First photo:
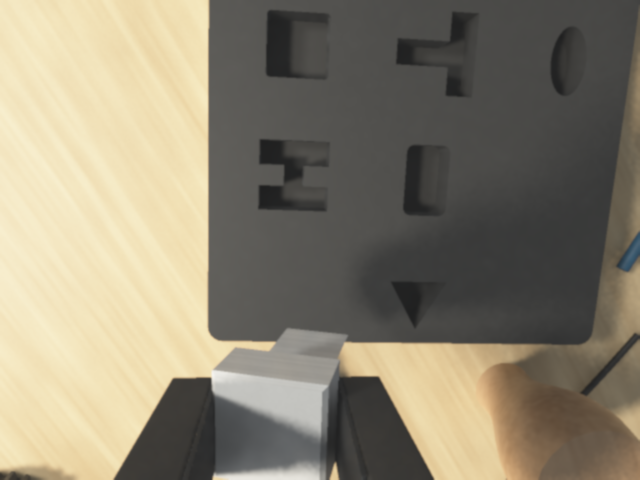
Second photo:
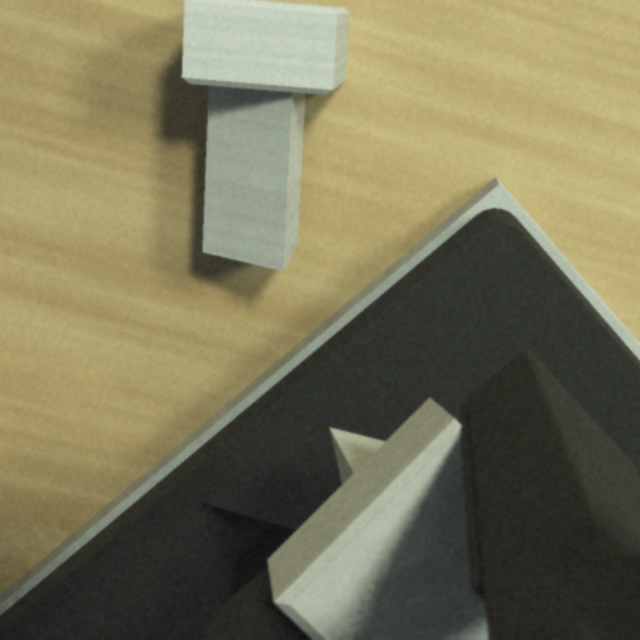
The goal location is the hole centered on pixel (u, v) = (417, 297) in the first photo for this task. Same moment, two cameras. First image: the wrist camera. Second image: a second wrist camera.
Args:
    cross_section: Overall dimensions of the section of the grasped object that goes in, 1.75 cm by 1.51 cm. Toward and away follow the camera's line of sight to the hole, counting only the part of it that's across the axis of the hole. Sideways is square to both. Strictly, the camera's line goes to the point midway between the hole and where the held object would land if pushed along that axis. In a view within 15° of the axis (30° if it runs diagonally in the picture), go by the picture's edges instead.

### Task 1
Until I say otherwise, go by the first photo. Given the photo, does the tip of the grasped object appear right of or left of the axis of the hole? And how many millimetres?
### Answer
35.2 mm left
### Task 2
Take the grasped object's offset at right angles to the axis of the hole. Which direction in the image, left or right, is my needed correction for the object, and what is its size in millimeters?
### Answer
Right, 35.2 mm
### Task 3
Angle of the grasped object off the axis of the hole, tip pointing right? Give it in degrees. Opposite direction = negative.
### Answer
14.9
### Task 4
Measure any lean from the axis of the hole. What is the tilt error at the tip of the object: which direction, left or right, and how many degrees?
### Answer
Right, 14.9°
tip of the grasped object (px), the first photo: (316, 348)
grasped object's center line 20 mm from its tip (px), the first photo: (298, 380)
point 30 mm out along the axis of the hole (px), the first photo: (445, 327)
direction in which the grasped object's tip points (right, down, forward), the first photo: [0.22, -0.17, 0.96]
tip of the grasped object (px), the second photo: (378, 478)
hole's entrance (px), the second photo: (248, 548)
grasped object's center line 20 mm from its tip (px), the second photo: (405, 520)
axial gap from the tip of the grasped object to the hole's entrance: 32.6 mm
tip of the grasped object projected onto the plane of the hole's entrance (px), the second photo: (389, 389)
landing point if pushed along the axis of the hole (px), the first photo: (310, 311)
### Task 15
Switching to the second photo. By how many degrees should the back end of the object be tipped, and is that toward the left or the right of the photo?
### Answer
8.9°, toward the left.
